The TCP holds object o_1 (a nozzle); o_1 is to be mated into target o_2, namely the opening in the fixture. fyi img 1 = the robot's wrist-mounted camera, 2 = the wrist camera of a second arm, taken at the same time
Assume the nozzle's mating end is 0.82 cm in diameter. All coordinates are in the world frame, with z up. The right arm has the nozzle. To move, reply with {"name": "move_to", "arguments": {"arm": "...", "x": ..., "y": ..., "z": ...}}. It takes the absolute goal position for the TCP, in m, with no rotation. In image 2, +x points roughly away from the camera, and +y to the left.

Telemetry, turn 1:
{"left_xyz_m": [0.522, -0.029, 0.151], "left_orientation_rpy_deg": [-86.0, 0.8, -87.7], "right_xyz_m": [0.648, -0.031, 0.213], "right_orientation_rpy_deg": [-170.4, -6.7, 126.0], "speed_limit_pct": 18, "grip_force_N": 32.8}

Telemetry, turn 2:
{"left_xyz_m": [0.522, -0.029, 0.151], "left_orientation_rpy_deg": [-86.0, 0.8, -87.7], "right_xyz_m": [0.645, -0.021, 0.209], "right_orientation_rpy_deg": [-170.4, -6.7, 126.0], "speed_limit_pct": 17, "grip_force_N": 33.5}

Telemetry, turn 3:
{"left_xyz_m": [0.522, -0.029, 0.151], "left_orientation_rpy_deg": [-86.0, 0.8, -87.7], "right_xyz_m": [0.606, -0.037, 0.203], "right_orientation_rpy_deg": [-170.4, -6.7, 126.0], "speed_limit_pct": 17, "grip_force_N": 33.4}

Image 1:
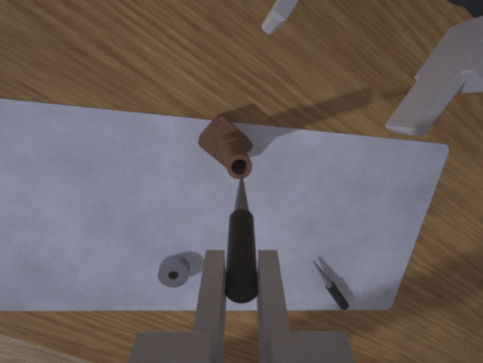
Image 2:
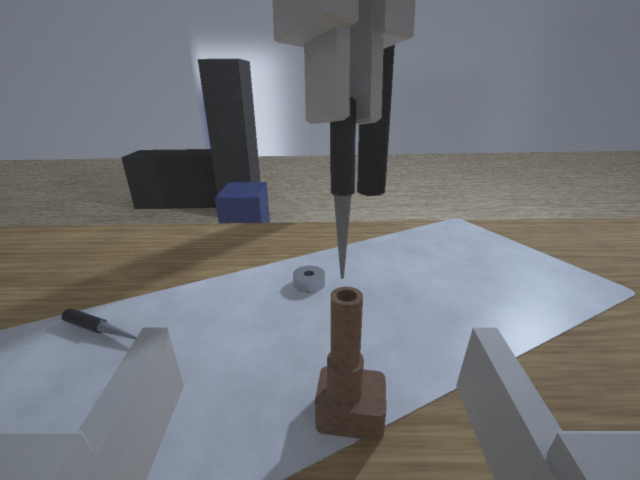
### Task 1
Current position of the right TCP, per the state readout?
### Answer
[0.606, -0.037, 0.203]

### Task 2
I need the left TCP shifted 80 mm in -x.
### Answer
{"name": "move_to", "arguments": {"arm": "left", "x": 0.442, "y": -0.029, "z": 0.151}}
